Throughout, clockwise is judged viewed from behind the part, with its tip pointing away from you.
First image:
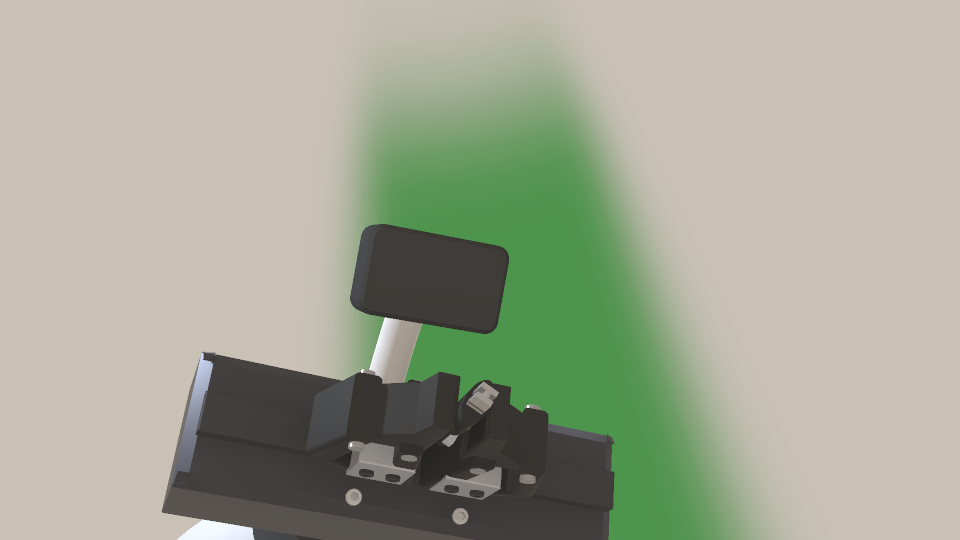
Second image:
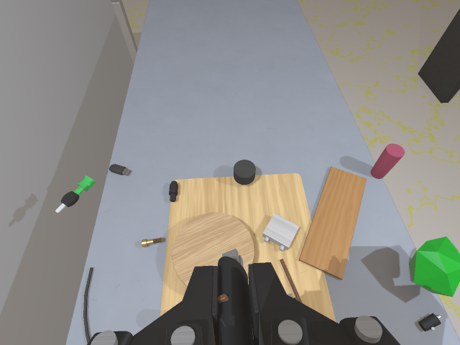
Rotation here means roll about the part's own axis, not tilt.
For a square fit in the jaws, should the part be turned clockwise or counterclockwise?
Clockwise
